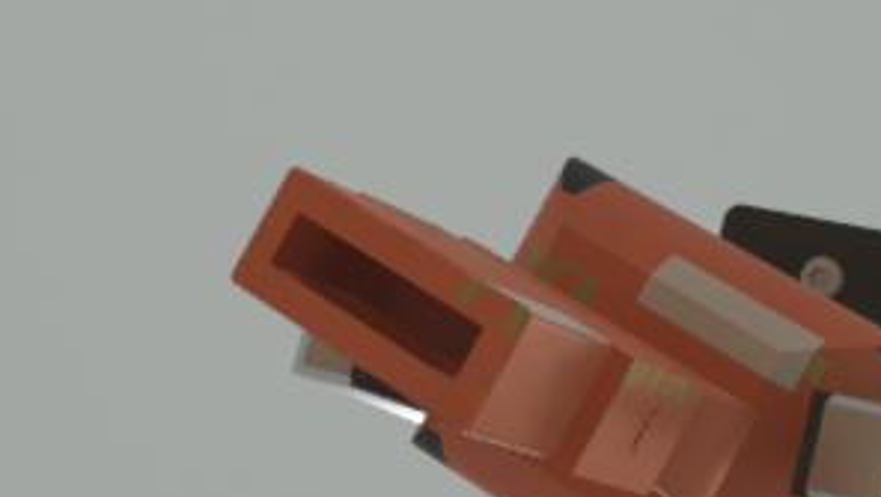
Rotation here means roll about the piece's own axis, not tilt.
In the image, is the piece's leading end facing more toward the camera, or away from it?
Toward
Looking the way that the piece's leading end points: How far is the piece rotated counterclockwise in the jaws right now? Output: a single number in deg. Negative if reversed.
16.8
